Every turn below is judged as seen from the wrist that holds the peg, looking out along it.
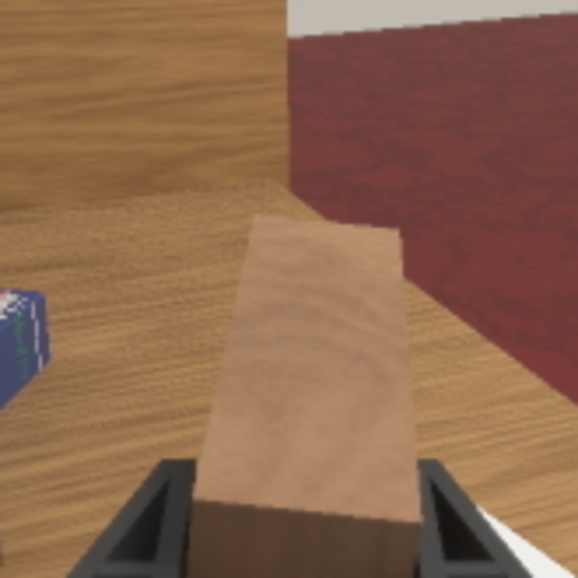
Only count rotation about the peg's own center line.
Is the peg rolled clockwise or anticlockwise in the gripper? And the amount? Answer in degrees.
clockwise, 6°

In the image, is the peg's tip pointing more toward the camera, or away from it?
away
